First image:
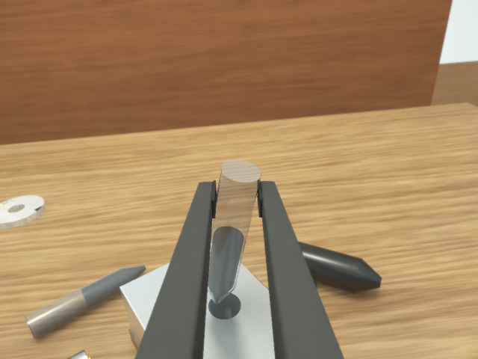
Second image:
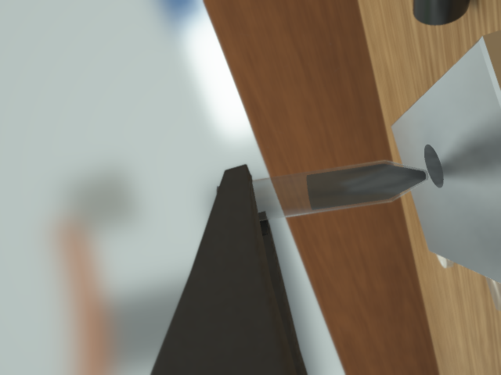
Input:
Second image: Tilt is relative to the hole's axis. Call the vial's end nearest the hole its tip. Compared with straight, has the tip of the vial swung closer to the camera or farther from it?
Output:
farther

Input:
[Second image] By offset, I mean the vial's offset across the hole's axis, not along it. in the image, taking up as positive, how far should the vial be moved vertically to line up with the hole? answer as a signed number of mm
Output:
+2.6 mm

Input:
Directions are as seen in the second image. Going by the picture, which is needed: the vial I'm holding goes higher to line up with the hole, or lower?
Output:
higher

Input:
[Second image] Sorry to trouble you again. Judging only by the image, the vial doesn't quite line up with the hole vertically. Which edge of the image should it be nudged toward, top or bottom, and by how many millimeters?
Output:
Top, 2.6 mm

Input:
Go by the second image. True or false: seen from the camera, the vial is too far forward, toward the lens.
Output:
False

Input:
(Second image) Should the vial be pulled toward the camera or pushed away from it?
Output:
pulled

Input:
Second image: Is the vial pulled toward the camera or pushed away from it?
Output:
pushed

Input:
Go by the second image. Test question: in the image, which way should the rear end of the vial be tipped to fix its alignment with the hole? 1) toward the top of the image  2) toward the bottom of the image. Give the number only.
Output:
2

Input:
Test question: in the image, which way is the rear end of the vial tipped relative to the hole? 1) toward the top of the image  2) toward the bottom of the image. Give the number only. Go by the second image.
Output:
1

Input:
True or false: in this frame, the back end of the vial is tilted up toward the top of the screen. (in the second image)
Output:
True
